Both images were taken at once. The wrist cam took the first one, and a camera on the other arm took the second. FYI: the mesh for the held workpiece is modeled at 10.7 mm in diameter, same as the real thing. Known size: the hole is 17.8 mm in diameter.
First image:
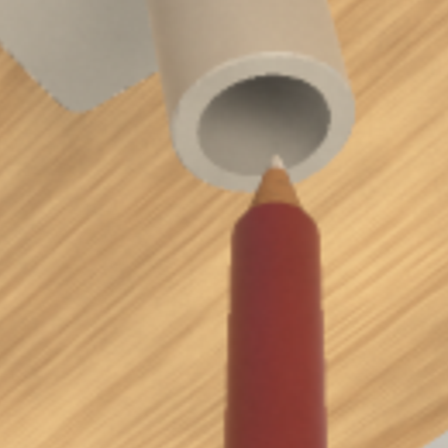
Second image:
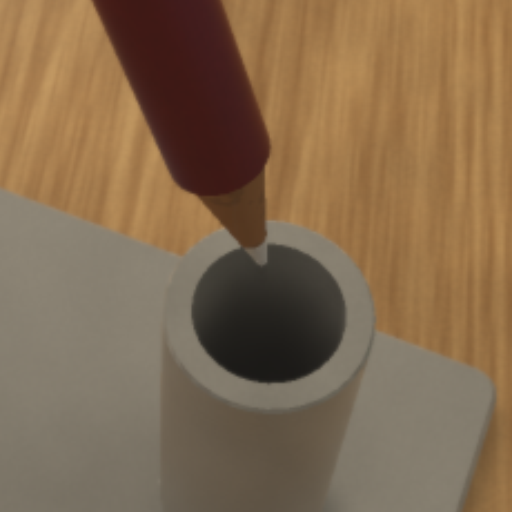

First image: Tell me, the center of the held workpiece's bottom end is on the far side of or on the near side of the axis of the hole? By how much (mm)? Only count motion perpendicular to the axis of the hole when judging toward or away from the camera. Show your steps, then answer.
The first image: leading end at [275, 158], hole at [264, 126]
The second image: leading end at [262, 261], hole at [269, 311]
Let g be the gap along the axis, d the offset away from the first image's camera, and s the offset to the right in the first image
s ≈ 0.5 mm
In the first image it looks 4.2 mm out along the axis: 0.7 g + 0.71 d = 4.2
In the second image it looks 5.3 mm out along the axis: 0.45 g - 0.49 d + 0.74 s = 5.3
Solving: g = 8.4 mm, d = -2.4 mm
So: 2.4 mm to the near side
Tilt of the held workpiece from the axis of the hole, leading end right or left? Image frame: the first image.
Right
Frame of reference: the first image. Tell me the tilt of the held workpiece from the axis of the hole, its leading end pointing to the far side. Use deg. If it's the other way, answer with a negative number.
+16
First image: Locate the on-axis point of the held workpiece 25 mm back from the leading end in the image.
[275, 266]
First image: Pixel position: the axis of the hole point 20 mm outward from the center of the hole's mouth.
[289, 238]
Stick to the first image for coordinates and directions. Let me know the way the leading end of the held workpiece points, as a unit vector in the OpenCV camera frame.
[0.00, -0.66, 0.75]
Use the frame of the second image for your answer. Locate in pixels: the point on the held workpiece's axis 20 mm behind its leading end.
[217, 149]
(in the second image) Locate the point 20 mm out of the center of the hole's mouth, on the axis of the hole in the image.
[282, 223]
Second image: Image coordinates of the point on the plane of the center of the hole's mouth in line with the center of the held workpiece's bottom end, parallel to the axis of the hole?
[257, 296]
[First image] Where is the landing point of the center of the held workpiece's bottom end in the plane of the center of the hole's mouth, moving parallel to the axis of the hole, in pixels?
[265, 113]
